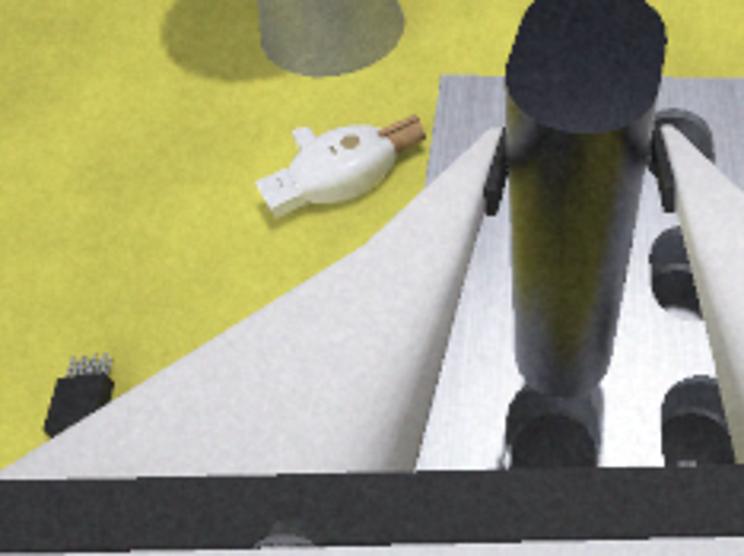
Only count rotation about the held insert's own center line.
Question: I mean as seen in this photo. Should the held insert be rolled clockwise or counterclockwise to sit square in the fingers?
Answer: Counterclockwise

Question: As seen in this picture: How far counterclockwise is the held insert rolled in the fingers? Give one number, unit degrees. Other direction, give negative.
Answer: -10

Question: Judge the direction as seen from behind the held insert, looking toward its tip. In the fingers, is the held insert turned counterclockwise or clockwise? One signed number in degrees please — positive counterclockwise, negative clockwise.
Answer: -10
